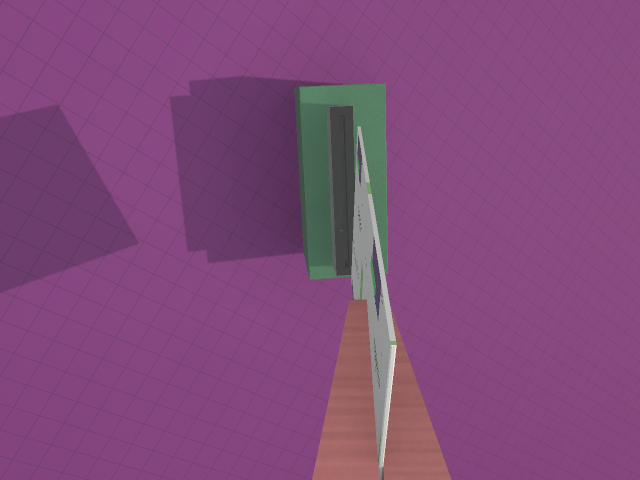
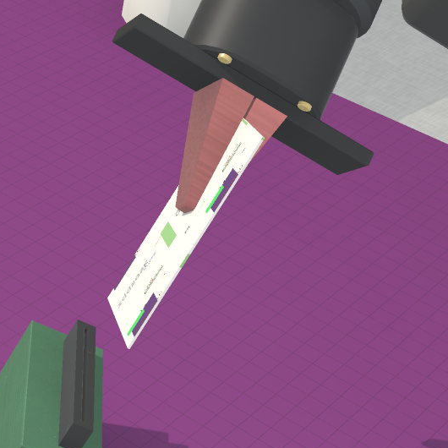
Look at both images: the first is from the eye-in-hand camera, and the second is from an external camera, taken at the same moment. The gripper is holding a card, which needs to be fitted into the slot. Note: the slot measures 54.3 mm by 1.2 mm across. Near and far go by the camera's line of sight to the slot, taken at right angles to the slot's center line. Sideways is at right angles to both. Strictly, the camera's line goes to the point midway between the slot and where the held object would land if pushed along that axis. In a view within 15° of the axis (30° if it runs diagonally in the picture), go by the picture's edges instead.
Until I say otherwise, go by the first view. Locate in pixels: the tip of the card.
(355, 208)
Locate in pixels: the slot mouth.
(344, 194)
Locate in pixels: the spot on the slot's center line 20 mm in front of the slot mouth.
(352, 204)
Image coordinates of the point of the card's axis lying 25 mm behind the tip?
(360, 255)
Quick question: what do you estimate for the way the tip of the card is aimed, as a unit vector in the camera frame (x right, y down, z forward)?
[0.00, -0.56, 0.83]
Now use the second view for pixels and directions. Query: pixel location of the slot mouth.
(85, 372)
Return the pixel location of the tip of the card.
(117, 322)
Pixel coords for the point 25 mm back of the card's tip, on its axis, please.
(154, 265)
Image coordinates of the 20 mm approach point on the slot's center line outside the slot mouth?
(109, 334)
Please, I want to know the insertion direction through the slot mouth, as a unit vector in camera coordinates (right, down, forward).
[-0.43, 0.74, 0.53]
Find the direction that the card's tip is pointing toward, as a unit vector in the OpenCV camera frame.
[-0.51, 0.83, 0.21]
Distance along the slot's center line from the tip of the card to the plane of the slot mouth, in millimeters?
26.2 mm
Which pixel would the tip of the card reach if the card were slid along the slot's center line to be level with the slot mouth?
(85, 372)
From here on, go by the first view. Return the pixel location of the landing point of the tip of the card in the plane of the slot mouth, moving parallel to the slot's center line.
(344, 194)
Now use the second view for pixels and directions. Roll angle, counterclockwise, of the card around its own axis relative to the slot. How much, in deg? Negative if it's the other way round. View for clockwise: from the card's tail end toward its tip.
-2
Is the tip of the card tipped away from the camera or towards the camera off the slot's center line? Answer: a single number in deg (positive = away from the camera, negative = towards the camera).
-20
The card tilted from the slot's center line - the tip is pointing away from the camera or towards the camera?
Towards
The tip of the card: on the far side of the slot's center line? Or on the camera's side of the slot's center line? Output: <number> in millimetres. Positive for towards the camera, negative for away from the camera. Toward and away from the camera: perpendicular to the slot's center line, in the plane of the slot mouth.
0.0
